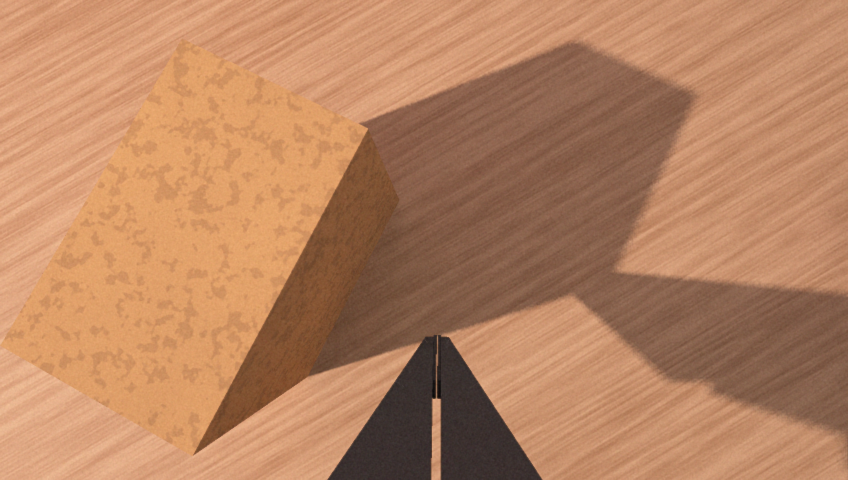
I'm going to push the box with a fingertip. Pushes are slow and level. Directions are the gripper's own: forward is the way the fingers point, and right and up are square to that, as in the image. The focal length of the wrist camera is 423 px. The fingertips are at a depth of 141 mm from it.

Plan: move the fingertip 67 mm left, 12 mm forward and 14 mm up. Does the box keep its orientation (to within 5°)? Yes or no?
No

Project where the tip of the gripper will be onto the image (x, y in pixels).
(242, 286)

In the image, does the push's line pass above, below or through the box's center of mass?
Below it
